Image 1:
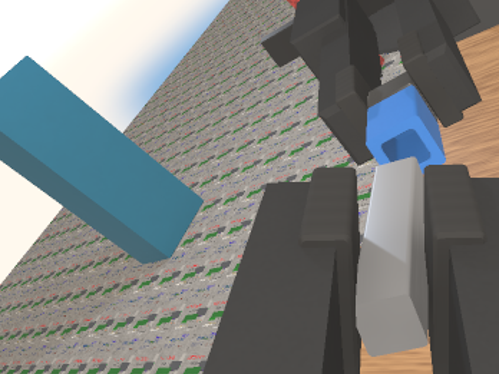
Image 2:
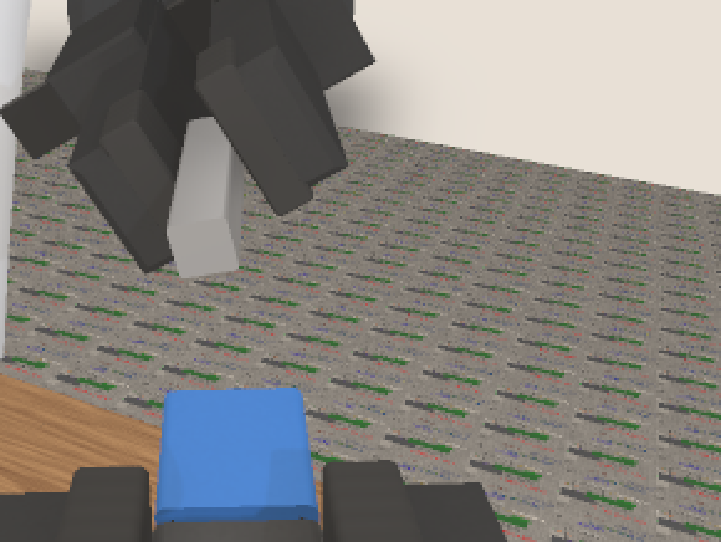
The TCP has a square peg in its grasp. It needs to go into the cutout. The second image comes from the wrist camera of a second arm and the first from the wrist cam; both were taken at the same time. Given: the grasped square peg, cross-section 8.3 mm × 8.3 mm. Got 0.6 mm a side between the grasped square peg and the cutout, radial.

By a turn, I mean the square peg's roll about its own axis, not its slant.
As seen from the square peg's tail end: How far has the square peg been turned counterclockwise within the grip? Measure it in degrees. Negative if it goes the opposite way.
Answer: 18
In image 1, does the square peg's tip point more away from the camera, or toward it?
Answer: away
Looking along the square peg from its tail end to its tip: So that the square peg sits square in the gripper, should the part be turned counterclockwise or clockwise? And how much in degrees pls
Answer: clockwise, 18 degrees
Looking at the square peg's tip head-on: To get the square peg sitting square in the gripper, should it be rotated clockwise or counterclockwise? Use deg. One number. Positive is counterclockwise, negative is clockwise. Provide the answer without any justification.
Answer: 18
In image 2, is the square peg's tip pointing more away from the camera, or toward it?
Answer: toward
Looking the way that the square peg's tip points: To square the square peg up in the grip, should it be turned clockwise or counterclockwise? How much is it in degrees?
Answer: clockwise, 18 degrees
